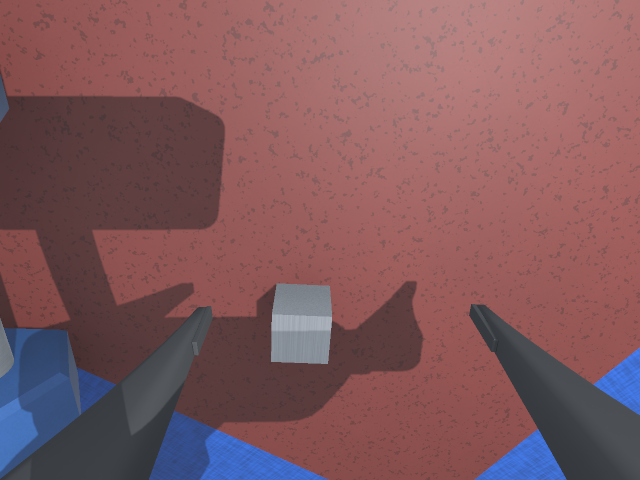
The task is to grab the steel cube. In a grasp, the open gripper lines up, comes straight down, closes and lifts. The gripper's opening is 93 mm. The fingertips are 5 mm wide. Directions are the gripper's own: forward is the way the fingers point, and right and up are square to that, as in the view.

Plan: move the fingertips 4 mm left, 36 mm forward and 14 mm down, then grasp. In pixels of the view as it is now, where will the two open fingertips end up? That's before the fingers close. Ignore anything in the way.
[224, 291] and [427, 289]

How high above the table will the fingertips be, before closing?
8 mm

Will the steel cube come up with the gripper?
No.
